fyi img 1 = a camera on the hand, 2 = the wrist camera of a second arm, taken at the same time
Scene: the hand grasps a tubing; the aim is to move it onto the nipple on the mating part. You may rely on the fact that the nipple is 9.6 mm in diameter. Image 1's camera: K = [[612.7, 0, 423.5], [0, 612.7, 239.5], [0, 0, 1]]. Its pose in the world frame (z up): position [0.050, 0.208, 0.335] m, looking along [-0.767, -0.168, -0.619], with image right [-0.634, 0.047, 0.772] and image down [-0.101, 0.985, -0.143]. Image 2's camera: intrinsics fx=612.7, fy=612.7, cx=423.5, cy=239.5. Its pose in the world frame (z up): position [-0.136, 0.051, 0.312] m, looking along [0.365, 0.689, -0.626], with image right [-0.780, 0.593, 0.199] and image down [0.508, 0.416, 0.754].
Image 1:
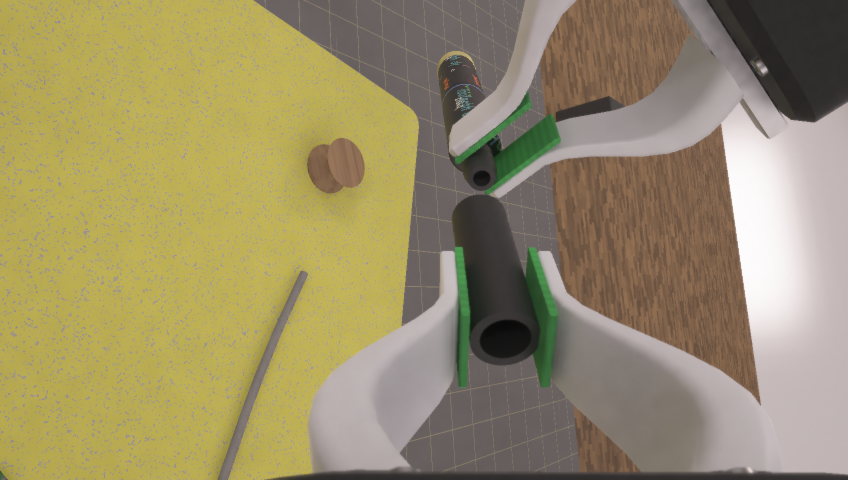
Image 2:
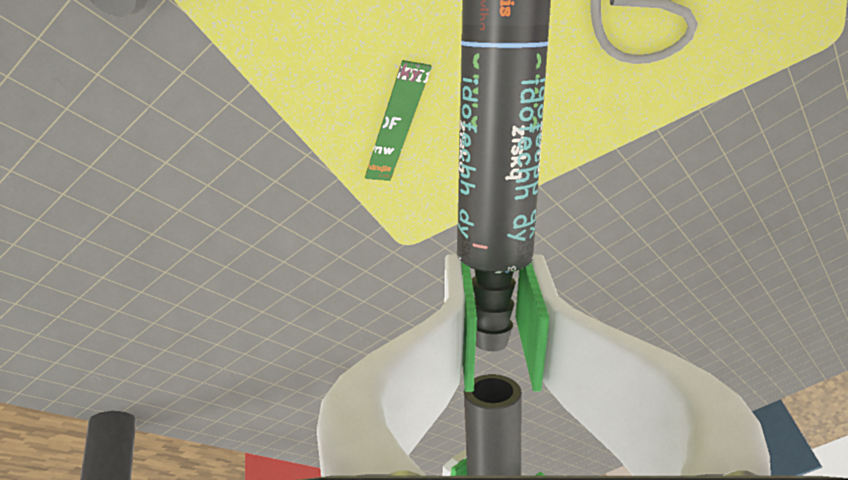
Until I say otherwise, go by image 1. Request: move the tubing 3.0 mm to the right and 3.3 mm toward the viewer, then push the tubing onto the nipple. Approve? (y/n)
No. Swing the tubing's tail end 4° toward the viewer, pivoting on its leading end. Then make that move, and push it straight on.
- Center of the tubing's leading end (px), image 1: (478, 217)
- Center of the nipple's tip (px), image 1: (481, 178)
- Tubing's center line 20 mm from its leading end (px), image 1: (488, 263)
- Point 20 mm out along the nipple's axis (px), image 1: (489, 212)
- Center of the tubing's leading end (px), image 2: (492, 390)
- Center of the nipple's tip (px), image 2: (490, 342)
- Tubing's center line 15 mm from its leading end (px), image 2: (493, 440)
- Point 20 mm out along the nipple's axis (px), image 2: (487, 416)
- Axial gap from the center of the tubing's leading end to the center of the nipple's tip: 15.5 mm
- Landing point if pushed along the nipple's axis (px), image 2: (495, 333)
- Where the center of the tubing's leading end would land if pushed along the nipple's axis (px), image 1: (473, 191)
